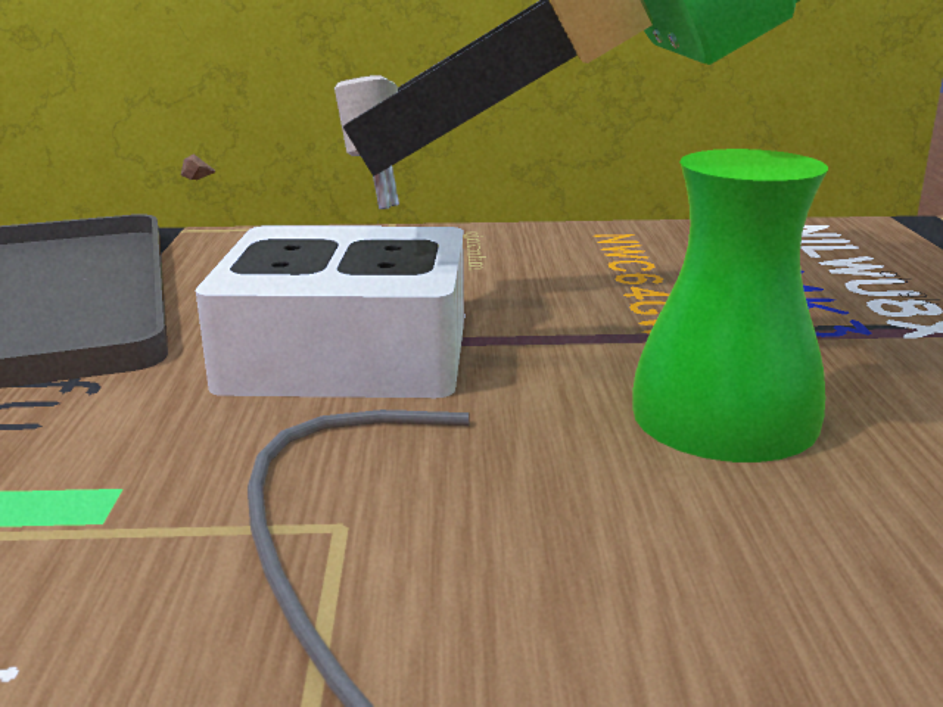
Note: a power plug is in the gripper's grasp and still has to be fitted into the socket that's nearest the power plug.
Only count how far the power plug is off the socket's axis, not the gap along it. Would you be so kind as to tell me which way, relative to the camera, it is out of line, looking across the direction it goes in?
Away from the camera
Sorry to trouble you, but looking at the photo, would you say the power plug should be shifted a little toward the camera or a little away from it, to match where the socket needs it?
toward
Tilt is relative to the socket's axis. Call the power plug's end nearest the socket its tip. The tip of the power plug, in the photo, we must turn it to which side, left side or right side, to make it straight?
left
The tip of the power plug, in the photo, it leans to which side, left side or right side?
right
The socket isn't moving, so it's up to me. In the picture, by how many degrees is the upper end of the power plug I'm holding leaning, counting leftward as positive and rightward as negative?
8.2°
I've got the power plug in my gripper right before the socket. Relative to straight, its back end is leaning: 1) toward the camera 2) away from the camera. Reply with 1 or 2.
2
